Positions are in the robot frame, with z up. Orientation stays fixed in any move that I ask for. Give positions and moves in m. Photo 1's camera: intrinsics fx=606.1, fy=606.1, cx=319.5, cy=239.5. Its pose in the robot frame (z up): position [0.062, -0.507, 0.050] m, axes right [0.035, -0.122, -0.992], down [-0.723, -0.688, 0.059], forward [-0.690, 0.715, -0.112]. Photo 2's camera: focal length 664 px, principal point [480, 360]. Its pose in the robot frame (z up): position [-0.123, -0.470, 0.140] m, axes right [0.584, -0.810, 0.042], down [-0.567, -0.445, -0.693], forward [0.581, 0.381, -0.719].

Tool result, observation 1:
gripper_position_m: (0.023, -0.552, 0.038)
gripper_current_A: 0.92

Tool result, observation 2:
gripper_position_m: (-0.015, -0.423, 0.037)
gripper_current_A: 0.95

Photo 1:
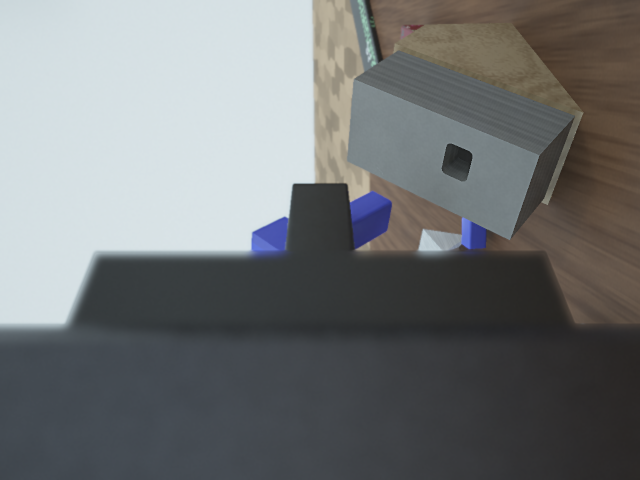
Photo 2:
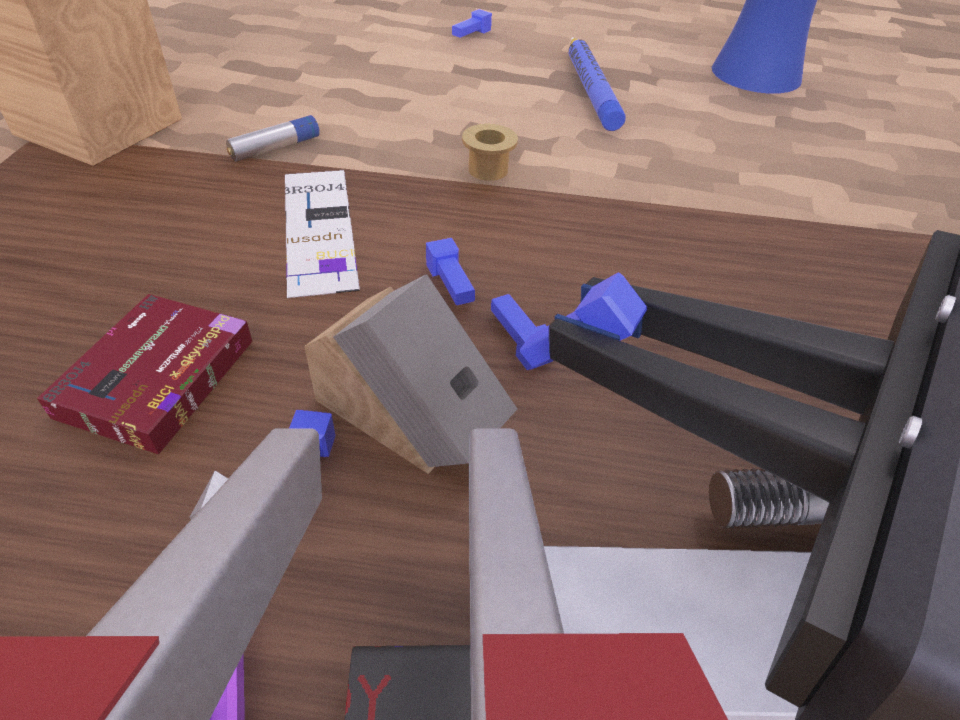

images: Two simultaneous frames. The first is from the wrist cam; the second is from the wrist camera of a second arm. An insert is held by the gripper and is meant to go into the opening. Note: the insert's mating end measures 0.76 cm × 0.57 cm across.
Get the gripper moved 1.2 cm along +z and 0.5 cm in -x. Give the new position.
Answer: (-0.020, -0.423, 0.049)
